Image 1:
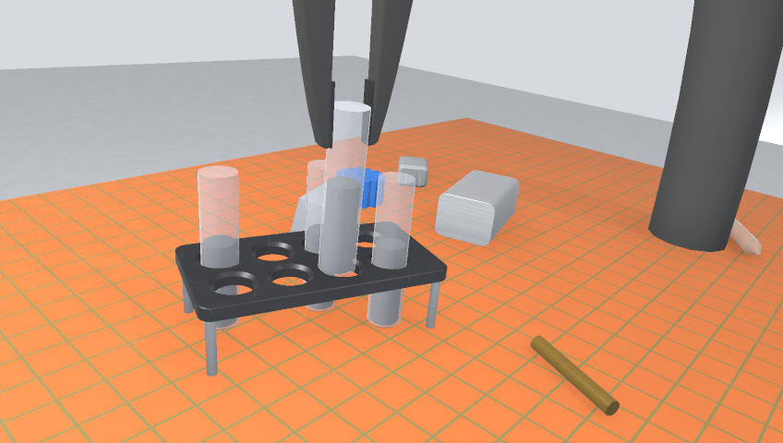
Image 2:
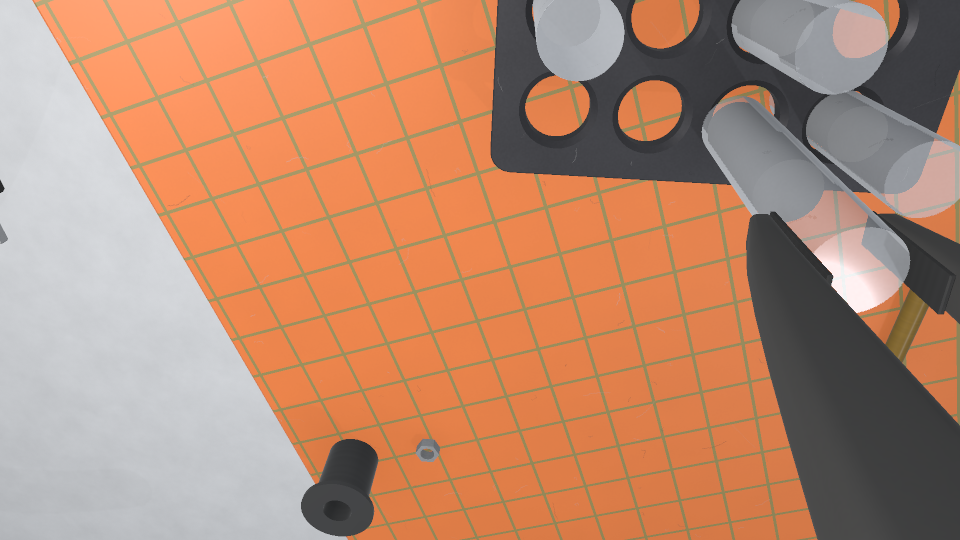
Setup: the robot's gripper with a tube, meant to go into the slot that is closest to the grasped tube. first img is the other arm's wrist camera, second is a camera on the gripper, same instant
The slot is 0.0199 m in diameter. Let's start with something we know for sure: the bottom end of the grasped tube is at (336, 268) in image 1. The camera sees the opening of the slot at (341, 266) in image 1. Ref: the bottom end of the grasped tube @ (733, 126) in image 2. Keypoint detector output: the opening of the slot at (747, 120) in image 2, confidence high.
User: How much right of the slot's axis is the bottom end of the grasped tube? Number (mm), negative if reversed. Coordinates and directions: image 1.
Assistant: -2.6
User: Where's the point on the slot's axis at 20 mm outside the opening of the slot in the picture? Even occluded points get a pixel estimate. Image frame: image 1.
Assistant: (343, 231)
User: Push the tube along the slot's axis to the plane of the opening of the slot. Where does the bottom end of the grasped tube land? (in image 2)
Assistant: (733, 126)
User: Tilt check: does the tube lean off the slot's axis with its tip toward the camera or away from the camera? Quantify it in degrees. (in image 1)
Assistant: away, 2°
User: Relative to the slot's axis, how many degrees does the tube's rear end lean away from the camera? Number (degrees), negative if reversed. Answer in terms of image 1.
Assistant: -2
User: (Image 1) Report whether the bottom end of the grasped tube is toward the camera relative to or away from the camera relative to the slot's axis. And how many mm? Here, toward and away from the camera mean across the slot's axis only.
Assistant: toward, 3.4 mm
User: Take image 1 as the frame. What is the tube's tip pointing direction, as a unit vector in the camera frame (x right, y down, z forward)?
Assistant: [-0.11, 0.90, 0.41]
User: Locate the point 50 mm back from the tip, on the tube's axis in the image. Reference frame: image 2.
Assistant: (791, 196)
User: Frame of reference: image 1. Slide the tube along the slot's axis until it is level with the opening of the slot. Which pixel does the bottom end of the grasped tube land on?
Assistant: (336, 269)
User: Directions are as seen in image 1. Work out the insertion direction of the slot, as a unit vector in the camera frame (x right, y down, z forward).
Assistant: [-0.09, 0.92, 0.38]
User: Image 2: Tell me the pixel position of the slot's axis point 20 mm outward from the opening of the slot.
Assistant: (769, 140)
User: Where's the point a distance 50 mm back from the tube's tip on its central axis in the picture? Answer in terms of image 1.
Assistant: (344, 177)
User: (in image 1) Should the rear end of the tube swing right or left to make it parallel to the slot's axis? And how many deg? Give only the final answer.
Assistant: left, 1°
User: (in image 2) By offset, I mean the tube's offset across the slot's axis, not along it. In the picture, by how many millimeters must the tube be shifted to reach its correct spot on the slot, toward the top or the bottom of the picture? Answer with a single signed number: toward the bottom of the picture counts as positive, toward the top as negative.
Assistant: -1.8 mm
